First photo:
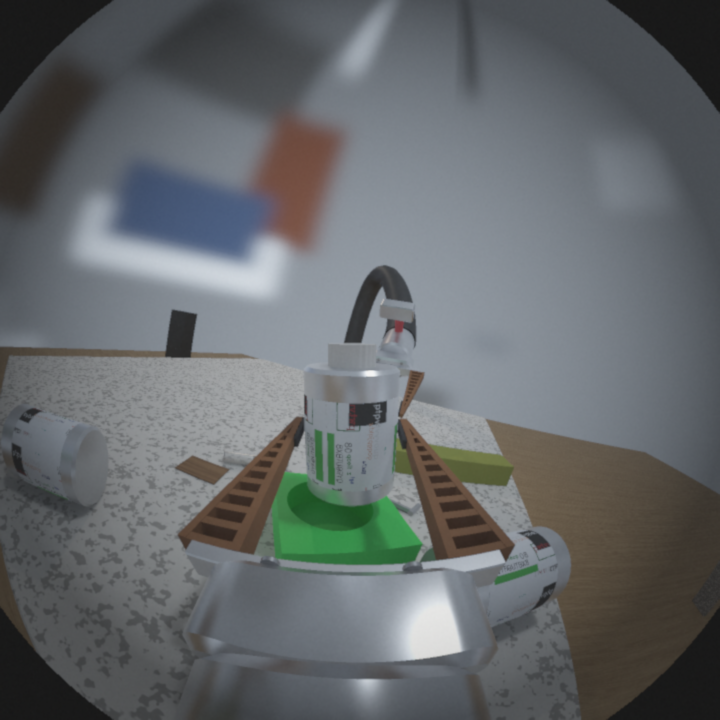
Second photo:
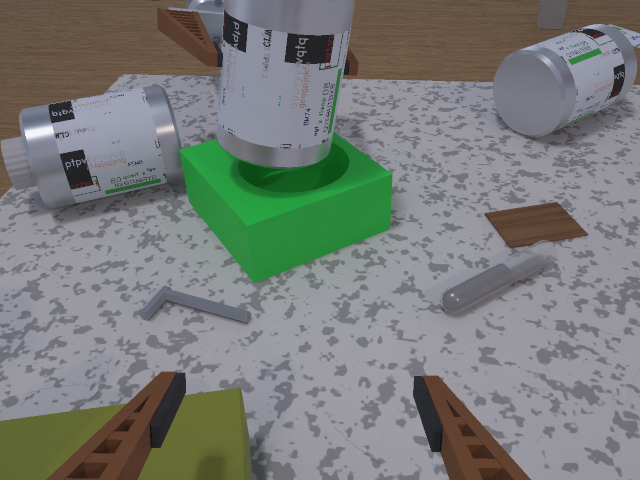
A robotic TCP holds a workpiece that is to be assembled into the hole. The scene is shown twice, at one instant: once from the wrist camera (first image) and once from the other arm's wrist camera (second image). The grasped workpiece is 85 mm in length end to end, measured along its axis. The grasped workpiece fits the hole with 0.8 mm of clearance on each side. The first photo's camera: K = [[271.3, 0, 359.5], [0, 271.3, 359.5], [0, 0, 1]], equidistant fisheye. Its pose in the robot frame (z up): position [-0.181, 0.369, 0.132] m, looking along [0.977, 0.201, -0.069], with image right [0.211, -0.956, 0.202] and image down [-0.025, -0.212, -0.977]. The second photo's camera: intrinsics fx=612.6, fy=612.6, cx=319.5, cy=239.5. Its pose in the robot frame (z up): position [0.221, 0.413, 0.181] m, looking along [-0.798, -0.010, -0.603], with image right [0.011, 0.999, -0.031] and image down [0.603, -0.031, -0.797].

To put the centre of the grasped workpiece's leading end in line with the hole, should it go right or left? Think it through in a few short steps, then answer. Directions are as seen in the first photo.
Leading end at (350, 484), hole at (330, 503)
Gap along the axis ≈ 14.0 mm
Pushed straight in, it lands at (346, 501)
Its miss has a component of 15.0 px right
Scale that way ≈ 1.6 px/mm
Offset = 15.0 / 1.6 = 9.4 mm
Final answer: left

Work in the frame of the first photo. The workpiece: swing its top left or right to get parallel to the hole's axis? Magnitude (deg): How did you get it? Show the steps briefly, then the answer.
Leading end at (350, 484)
50 mm back along its center line: (351, 406)
If it were straight, that would be at (367, 408)
The difference has a component of 16.3 px left
At about 1.78 px/mm, that's 16.3 / 1.78 = 9.2 mm
Its top leans asin(9.2 / 50) = 11° that way, so its leading end points right
Final answer: right, 11°

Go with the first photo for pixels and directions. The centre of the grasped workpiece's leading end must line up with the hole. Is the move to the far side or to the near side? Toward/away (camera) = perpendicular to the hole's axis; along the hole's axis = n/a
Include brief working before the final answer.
The first photo: leading end at (350, 484), hole at (330, 503)
The second photo: leading end at (273, 143), hole at (293, 162)
Let g be the gap along the axis, d the offset away from the first photo's camera, and s the offset to the right in the first photo
s ≈ 9.3 mm
In the first photo it looks 14.3 mm out along the axis: 0.82 g + 0.57 d - 0.02 s = 14.3
In the second photo it looks 9.0 mm out along the axis: 0.87 g - 0.49 d - 0.06 s = 9.0
Solving: g = 14.0 mm, d = 5.3 mm
Final answer: near side
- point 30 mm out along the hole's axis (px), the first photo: (339, 462)
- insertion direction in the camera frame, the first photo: [-0.20, 0.98, 0.07]
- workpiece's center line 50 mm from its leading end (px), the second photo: (286, 35)
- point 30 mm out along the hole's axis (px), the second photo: (290, 105)
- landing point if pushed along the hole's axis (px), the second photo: (276, 170)
